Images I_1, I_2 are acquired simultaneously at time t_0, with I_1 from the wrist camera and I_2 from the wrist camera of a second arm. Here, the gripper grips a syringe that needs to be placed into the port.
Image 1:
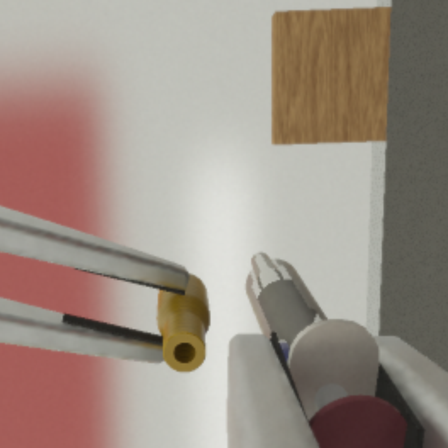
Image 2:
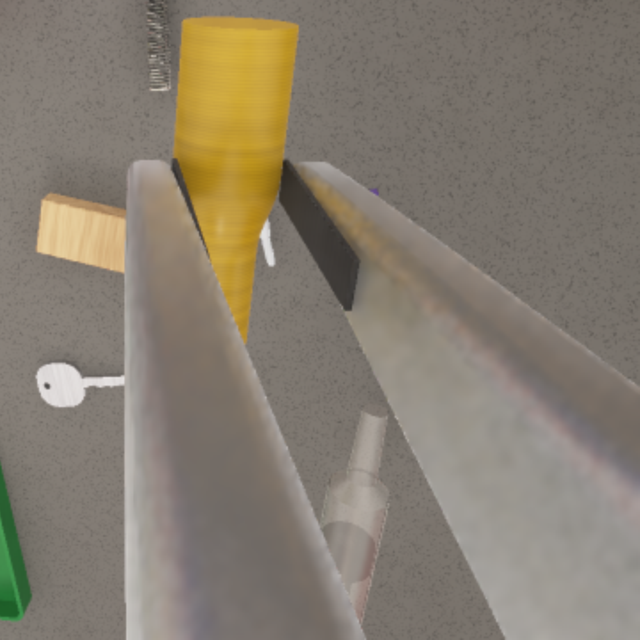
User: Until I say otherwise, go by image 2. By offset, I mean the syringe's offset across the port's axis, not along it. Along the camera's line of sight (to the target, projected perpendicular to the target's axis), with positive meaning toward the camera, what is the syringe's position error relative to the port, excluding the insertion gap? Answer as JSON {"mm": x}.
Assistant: {"mm": -19.2}
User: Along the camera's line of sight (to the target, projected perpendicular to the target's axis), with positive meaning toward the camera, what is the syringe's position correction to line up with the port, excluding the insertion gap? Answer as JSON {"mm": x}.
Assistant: {"mm": 19.2}
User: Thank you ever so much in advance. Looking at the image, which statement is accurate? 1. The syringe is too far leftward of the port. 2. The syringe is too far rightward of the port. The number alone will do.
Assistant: 2
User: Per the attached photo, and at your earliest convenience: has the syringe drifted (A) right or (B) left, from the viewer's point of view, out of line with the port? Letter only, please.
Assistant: A
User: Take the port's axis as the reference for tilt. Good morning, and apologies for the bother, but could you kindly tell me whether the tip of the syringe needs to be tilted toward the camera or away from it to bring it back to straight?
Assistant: Away
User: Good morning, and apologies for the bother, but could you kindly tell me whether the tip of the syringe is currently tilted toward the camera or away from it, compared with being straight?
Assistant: Toward
